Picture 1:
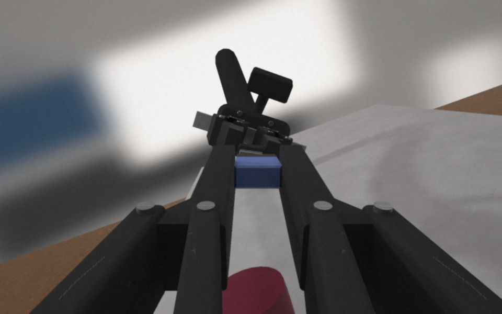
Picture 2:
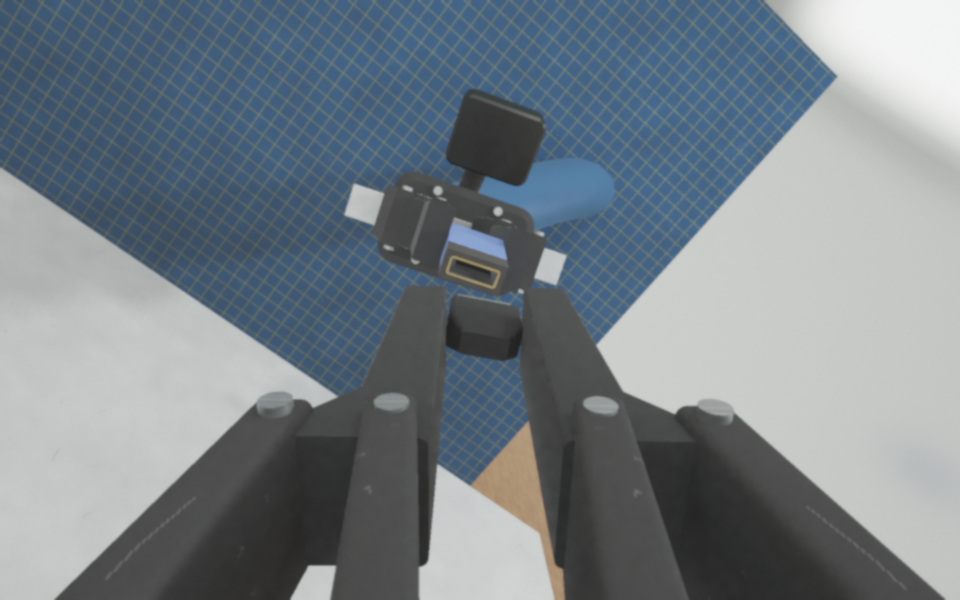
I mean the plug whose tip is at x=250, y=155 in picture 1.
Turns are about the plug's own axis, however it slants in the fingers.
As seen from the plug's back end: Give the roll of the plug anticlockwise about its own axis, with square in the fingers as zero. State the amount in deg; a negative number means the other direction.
-10
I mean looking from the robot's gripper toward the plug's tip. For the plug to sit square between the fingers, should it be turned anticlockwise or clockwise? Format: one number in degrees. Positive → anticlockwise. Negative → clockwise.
+10
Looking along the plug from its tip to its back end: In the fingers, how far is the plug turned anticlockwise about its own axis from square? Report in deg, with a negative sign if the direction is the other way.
+10
